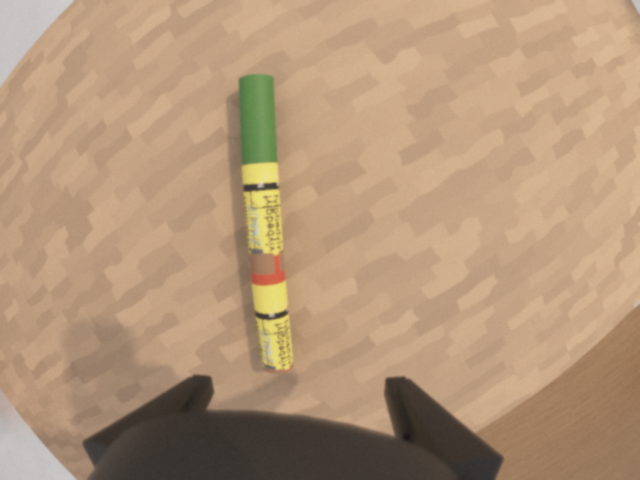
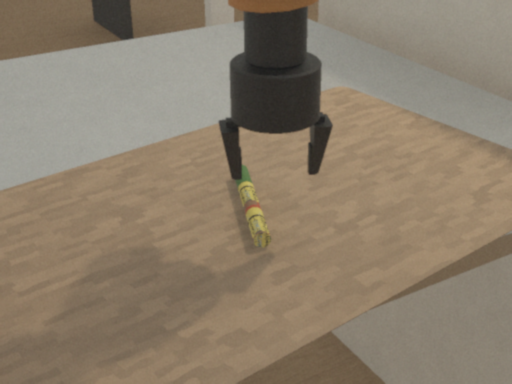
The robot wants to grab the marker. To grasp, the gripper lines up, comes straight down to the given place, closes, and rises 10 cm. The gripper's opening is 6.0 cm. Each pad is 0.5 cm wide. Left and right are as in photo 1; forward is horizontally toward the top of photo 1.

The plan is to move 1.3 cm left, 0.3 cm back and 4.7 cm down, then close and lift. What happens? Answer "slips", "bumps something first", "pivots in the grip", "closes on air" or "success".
slips

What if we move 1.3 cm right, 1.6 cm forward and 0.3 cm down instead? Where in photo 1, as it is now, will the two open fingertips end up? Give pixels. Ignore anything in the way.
(246, 343) and (423, 340)

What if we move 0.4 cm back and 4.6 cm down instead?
(242, 337) and (367, 337)

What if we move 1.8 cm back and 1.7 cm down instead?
(230, 396) and (373, 397)

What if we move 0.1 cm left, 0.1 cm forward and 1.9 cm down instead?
(223, 356) and (373, 357)

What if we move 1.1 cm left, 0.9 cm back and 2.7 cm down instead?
(211, 365) and (348, 368)

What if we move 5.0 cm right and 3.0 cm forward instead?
(358, 310) and (525, 299)

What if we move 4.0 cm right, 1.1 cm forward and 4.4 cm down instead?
(325, 312) and (452, 307)
